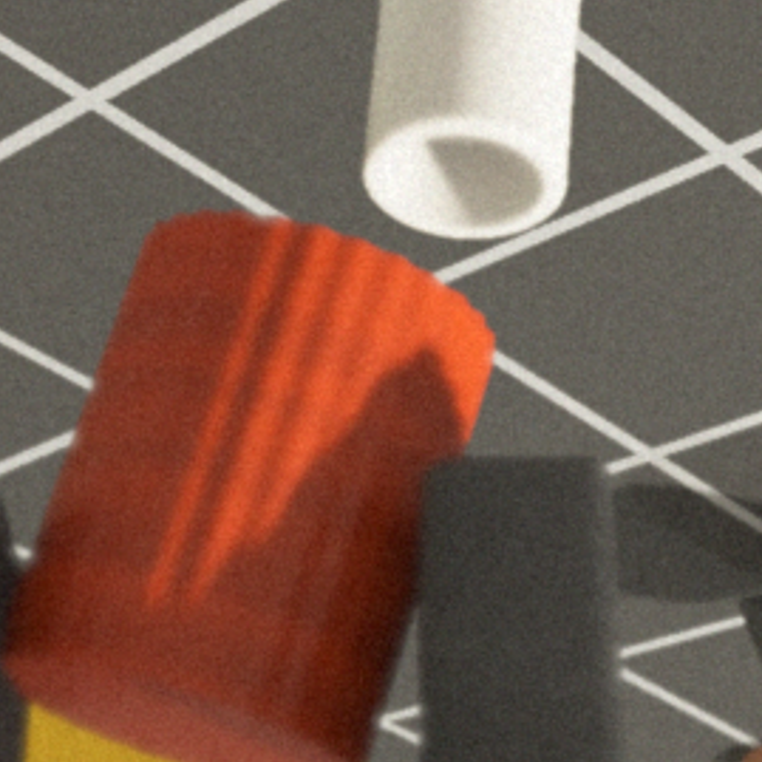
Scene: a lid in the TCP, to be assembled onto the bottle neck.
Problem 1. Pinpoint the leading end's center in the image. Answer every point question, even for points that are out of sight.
(319, 300)
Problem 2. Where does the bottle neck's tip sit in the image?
(463, 183)
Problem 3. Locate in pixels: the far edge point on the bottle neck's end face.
(455, 238)
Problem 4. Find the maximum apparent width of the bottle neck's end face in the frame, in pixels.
202 px
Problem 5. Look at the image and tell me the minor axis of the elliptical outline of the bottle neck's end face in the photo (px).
115 px
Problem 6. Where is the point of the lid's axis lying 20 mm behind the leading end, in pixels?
(192, 677)
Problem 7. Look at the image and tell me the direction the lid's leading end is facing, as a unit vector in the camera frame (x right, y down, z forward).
[0.29, -0.90, 0.31]
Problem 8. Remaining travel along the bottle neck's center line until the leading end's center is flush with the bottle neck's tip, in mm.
9.2 mm
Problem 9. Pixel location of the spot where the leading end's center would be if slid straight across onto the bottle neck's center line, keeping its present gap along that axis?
(449, 333)
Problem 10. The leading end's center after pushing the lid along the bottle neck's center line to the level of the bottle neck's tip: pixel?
(337, 149)
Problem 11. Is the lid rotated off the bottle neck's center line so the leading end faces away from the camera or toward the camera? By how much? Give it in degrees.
Toward, 9.4°
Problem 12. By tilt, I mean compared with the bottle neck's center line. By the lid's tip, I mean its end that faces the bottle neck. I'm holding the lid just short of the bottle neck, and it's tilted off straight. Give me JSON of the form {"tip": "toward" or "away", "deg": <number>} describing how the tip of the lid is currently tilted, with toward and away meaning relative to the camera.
{"tip": "toward", "deg": 9.4}
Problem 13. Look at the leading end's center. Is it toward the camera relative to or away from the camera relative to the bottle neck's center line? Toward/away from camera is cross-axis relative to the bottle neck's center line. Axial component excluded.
Toward
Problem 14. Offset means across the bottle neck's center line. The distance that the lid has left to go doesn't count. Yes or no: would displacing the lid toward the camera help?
No
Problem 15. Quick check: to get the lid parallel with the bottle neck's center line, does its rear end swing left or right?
Right
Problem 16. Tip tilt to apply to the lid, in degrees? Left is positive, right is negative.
+11.2°
